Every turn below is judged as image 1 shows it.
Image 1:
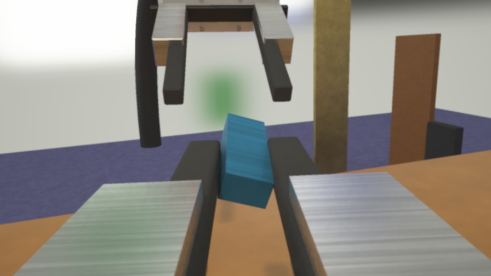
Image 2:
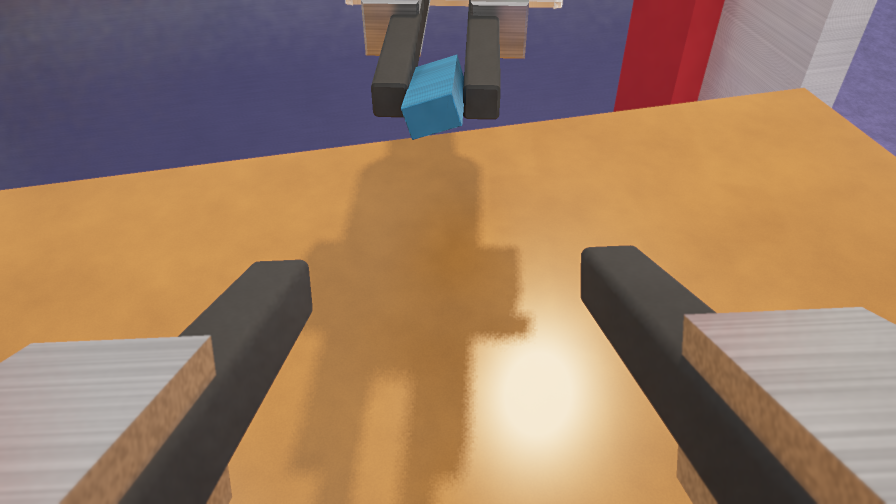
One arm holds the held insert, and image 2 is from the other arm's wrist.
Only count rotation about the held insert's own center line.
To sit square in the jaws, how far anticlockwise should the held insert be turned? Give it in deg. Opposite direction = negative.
18
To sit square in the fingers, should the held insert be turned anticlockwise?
Yes
